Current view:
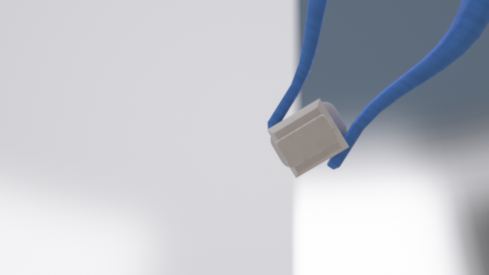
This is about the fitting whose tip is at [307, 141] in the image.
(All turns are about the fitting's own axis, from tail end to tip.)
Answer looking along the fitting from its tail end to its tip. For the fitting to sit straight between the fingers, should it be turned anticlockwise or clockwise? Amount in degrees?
clockwise, 27 degrees
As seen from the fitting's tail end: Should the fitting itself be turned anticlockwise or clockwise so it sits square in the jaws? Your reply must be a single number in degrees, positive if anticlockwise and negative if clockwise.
-27
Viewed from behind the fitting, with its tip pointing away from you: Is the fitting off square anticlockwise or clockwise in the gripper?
anticlockwise
